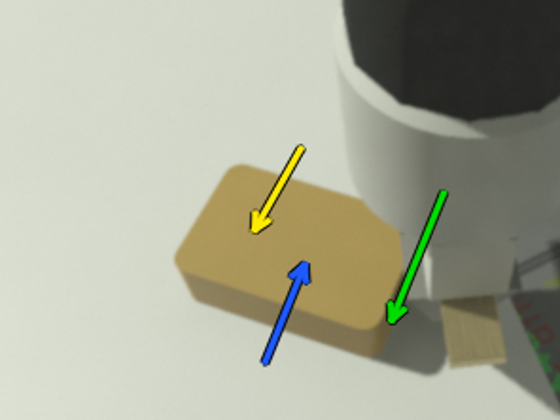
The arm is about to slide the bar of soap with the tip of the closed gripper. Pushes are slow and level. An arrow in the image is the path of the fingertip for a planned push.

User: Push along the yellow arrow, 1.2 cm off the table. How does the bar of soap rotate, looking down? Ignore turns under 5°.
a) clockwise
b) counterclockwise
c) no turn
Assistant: b
